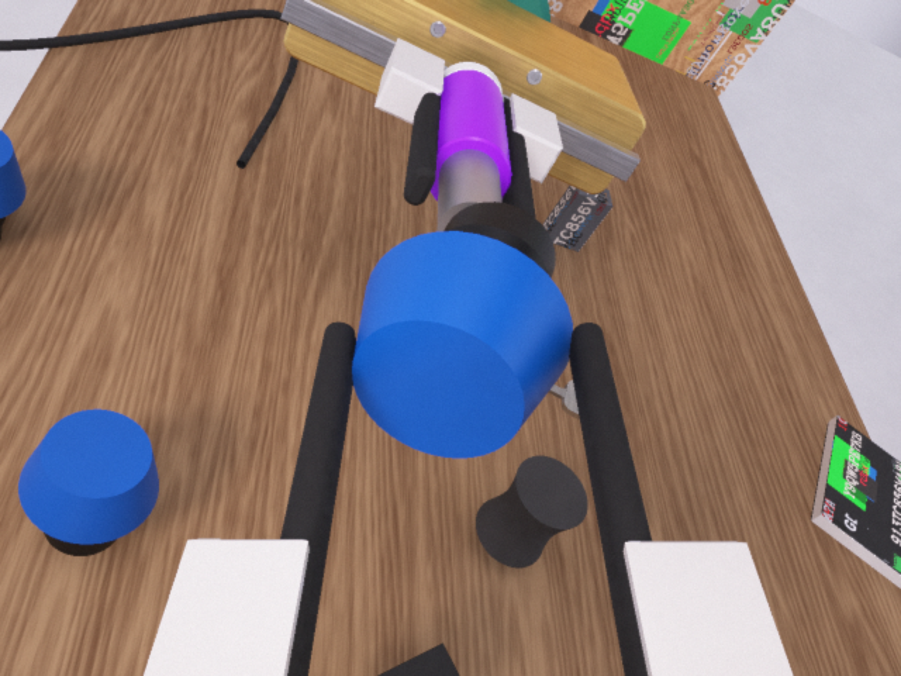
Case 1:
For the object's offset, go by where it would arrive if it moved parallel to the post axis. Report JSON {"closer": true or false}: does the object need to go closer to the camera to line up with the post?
{"closer": false}
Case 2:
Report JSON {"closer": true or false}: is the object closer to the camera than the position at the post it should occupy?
{"closer": true}
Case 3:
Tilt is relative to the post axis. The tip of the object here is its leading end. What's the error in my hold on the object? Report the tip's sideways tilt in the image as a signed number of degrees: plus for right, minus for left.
15.4°
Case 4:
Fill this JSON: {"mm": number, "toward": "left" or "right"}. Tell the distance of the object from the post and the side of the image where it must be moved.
{"mm": 5.8, "toward": "left"}
